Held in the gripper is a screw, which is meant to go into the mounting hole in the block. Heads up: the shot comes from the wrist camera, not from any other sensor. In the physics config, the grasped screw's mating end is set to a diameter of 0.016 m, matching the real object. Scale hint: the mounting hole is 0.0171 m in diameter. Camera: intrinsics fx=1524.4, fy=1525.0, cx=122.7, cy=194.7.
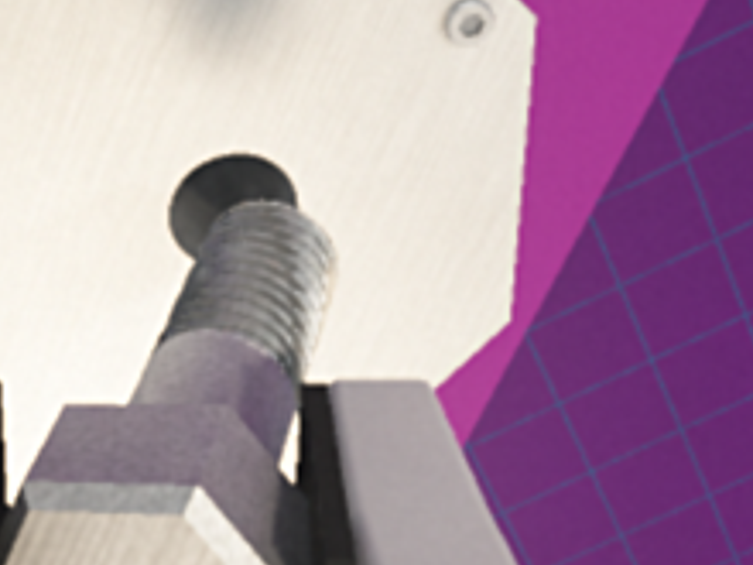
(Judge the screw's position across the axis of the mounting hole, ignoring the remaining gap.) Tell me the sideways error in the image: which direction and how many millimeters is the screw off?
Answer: Right, 2.2 mm
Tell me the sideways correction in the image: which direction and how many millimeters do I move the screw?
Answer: Left, 2.2 mm
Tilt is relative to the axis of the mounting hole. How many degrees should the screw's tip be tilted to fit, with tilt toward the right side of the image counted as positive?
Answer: -20.3°
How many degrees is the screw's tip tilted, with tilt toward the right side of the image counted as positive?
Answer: 20.3°
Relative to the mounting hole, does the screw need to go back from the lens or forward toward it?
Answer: Back from the lens, 6.0 mm.
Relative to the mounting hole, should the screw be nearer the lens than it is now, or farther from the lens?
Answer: Farther
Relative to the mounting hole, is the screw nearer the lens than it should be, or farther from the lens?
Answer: Nearer
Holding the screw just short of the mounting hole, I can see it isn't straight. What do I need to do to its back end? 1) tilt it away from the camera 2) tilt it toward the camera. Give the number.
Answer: 1
